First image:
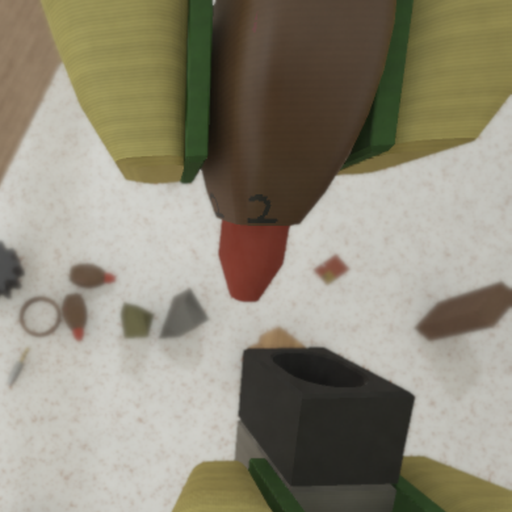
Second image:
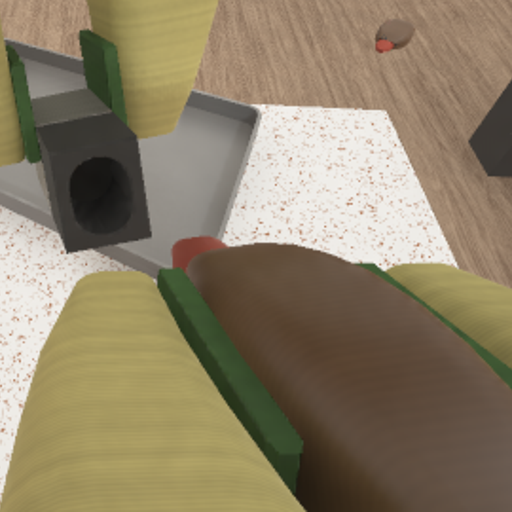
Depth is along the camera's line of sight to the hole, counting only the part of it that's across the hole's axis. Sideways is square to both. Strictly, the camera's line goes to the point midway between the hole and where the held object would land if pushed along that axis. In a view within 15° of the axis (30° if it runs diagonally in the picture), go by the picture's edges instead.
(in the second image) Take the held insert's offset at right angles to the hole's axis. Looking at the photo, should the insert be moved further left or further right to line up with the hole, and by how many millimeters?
Further left, 5 mm

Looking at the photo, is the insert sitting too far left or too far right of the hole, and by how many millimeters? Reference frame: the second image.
Too far right, 5 mm

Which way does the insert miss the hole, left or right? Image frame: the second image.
right

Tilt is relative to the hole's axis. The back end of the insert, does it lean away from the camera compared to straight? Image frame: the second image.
No

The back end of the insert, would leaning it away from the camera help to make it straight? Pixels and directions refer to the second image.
Yes

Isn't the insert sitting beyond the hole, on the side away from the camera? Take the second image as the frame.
Yes

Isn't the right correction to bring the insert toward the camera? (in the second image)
Yes

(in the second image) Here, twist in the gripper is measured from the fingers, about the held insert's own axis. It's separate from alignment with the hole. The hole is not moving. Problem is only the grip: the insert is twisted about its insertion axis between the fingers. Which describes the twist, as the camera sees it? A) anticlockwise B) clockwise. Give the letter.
A
